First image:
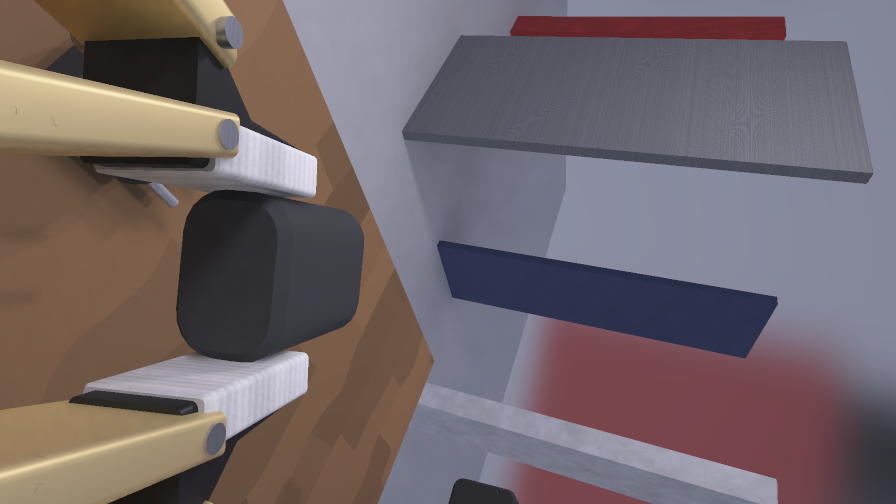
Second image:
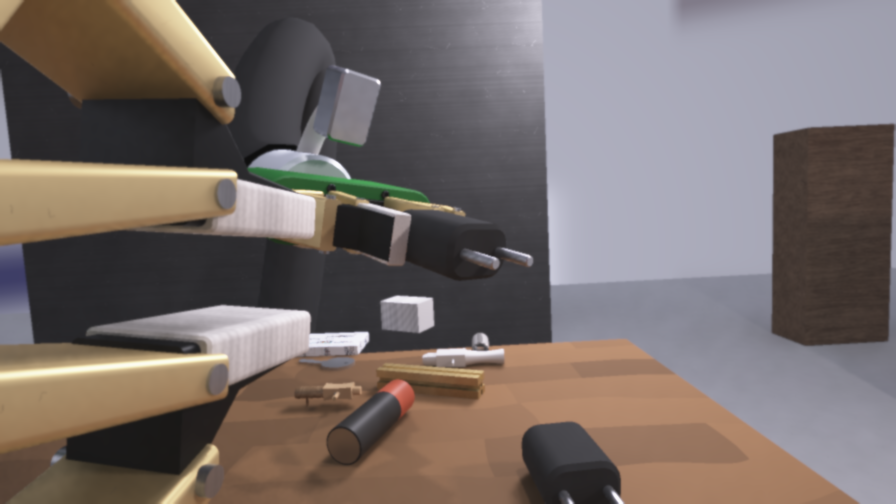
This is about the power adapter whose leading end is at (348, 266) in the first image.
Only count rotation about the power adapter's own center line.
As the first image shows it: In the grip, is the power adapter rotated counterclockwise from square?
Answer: No

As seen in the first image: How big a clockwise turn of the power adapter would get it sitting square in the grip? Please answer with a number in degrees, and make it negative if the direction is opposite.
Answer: -3.2
